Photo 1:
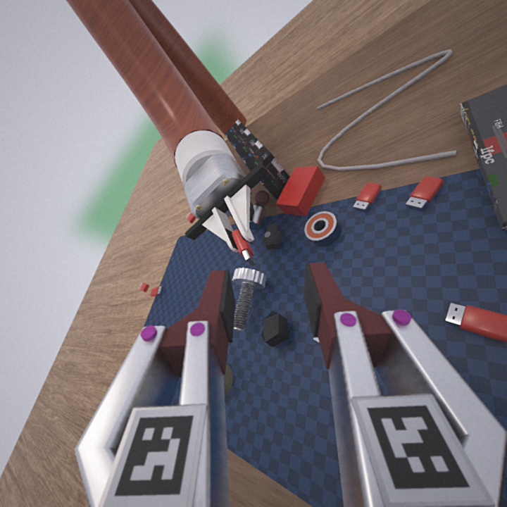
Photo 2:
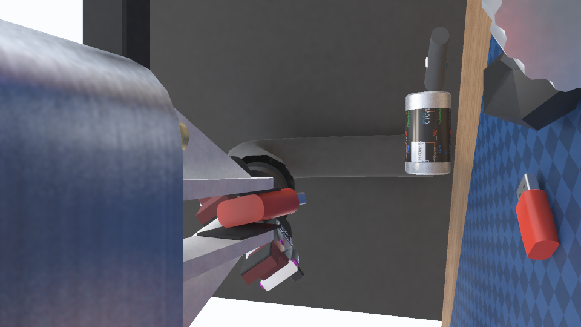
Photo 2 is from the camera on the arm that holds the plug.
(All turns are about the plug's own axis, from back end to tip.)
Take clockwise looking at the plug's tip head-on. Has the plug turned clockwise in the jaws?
yes

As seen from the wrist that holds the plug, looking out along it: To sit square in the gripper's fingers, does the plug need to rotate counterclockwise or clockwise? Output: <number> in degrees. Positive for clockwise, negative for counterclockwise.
14

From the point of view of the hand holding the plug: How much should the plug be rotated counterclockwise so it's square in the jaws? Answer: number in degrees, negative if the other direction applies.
-14

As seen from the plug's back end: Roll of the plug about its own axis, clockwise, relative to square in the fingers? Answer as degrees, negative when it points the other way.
-14
